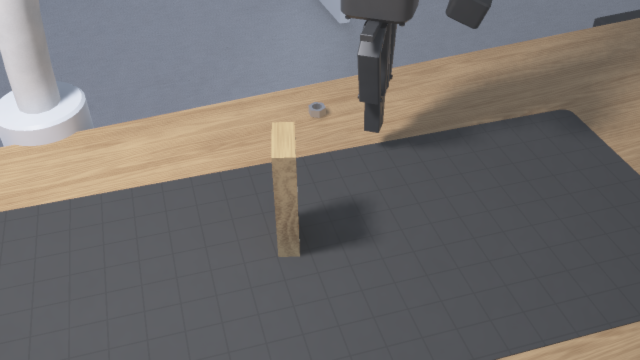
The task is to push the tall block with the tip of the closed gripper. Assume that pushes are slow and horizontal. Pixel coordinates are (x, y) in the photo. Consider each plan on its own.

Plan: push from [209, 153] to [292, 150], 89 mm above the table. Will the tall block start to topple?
Yes

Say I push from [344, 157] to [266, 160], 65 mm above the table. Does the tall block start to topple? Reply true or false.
true
